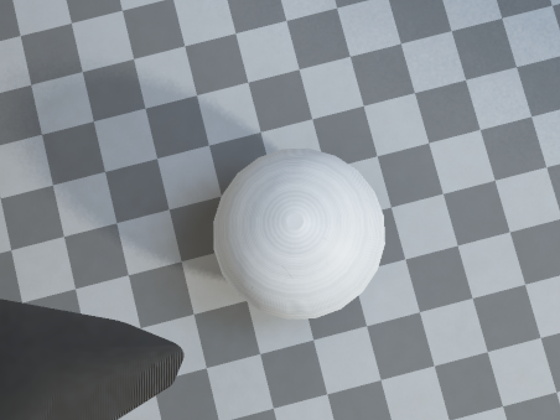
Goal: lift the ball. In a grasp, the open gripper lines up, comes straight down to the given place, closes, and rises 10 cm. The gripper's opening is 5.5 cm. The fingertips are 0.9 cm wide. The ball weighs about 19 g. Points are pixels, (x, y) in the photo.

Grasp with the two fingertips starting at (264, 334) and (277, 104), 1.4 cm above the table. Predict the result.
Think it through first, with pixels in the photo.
Way in: clear.
The fingers overlap it by 2.5 cm from their tips.
Width at the pads: 3.8 cm
Once gripped, the pads press on it about 10° from head-on.
Weight: about 19 g
Center of mass: (299, 233), 0.7 cm horizontally from the middle of where it's gripped
The pads can hold that.
Answer: It's held firmly, and lifts cleanly.
